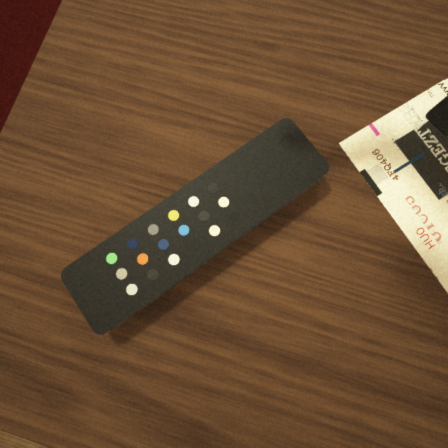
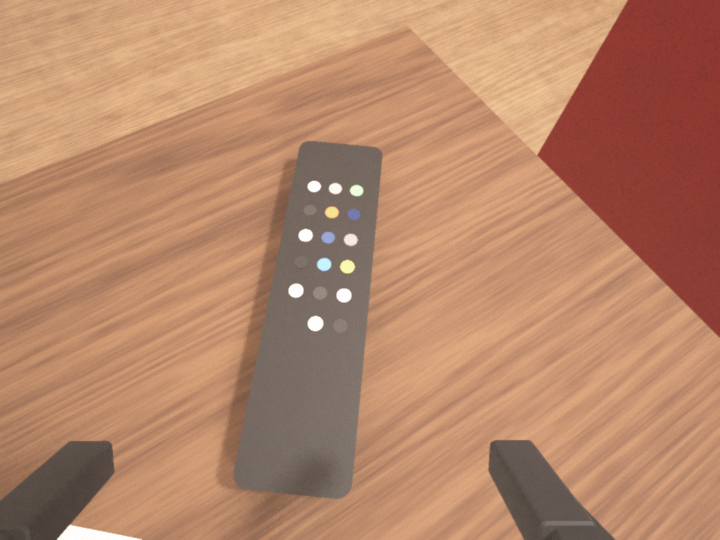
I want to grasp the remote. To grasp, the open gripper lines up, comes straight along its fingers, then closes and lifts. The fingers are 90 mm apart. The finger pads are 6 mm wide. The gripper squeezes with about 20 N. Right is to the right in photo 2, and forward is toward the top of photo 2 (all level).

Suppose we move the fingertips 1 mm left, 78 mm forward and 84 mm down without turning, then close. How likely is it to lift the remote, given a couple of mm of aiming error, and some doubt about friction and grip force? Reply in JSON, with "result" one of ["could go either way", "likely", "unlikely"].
{"result": "could go either way"}
